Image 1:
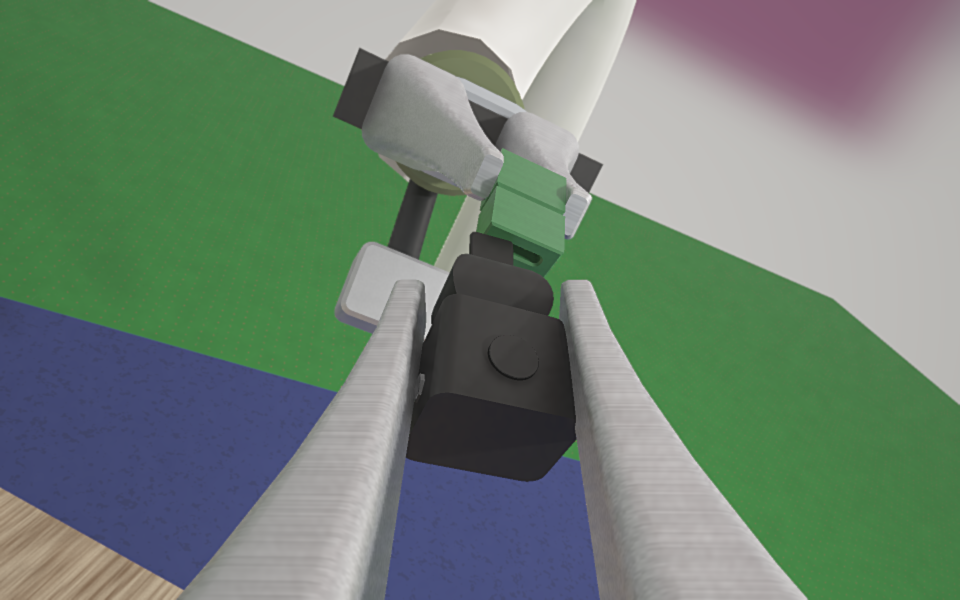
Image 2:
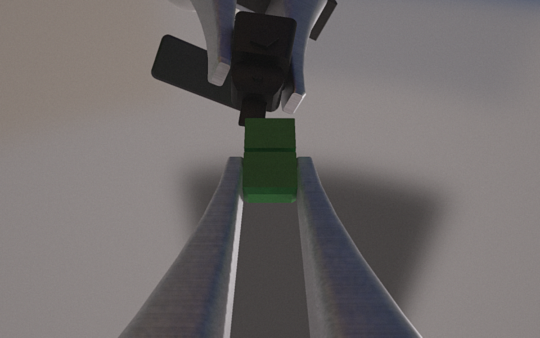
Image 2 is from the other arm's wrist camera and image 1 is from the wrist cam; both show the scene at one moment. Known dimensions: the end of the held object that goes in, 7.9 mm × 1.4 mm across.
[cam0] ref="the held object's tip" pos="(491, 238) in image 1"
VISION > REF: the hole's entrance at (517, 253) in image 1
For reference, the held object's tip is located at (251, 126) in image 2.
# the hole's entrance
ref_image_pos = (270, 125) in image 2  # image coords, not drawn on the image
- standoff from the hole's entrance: 0.5 mm
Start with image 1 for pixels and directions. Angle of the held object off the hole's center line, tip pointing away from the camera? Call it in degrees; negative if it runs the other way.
-1
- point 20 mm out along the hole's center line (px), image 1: (509, 338)
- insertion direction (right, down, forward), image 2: [0.00, 0.86, -0.51]
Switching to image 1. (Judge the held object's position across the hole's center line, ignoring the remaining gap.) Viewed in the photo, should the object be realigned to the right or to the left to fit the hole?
Right
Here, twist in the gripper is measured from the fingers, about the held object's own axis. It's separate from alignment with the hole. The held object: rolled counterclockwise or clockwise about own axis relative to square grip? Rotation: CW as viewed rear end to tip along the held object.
clockwise
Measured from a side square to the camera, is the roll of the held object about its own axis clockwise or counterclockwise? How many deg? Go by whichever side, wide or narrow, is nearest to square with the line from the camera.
20° clockwise
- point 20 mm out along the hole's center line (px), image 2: (270, 75)
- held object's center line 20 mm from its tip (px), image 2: (258, 77)
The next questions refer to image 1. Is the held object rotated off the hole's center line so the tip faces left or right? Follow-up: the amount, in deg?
5° left
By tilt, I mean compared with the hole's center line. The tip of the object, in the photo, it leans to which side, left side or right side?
left
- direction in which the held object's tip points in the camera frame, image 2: [-0.09, 0.85, -0.52]
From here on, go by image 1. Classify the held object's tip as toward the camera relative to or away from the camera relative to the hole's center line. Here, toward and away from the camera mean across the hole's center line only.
toward
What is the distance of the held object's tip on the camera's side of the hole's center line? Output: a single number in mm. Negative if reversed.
3.0
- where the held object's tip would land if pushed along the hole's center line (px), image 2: (250, 127)
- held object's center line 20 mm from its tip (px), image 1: (491, 326)
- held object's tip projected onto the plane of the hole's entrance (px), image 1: (491, 237)
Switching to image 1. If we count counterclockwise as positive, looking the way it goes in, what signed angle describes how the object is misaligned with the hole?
5°
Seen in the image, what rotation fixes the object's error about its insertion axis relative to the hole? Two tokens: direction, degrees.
clockwise 5
